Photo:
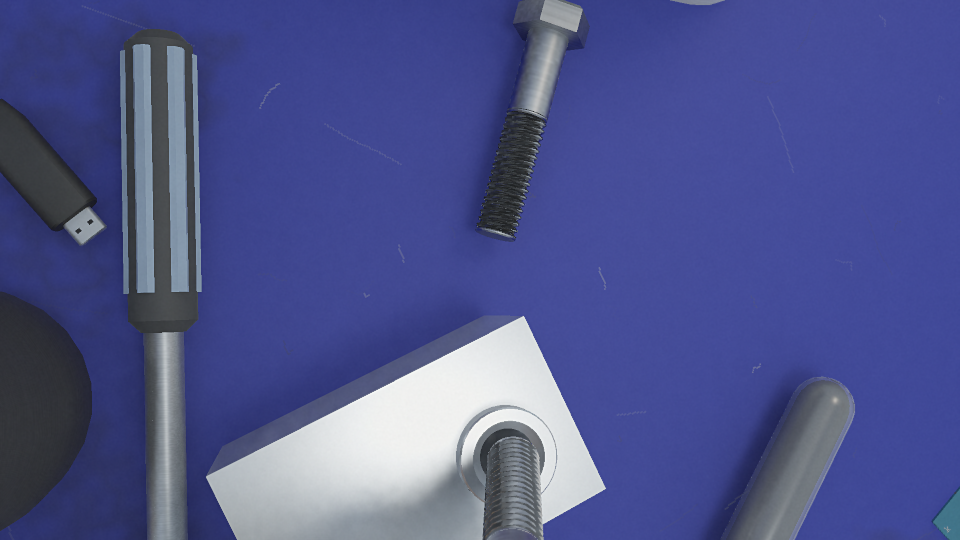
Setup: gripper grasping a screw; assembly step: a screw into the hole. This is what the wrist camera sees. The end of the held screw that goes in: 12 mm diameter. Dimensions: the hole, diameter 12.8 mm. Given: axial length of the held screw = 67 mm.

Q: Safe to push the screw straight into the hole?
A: No. Tilt the screw's rear end 13° right and 21° toward the top of the picture, pivoting on its tip. Then slide it straight in.
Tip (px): (513, 458)
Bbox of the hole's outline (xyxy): [481, 429, 536, 486]
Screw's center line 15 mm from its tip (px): (513, 495)
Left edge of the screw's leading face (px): (487, 456)
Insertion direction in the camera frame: [-0.20, 0.05, 0.98]
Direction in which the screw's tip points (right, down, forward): [0.04, -0.31, 0.95]
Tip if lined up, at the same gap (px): (512, 460)
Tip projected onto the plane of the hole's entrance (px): (509, 456)
